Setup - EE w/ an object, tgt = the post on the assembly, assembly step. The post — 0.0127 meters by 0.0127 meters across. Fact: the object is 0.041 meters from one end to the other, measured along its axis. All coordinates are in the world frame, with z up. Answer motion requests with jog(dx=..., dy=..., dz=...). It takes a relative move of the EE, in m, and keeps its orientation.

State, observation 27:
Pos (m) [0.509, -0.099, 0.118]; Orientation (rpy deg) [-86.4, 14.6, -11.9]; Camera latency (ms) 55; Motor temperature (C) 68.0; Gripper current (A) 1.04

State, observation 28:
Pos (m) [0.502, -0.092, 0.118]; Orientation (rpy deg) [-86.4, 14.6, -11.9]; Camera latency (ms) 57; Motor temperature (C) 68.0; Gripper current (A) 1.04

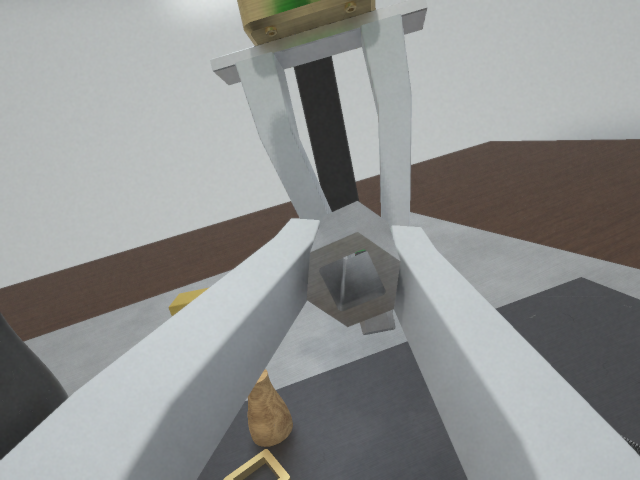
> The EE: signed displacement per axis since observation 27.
[-0.007, 0.007, 0.000]
